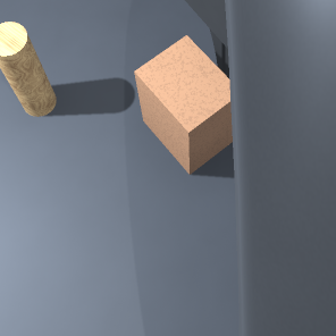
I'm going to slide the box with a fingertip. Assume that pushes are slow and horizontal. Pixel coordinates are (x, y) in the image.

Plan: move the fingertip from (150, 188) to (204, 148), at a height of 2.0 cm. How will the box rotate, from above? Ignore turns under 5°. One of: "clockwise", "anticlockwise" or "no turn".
anticlockwise
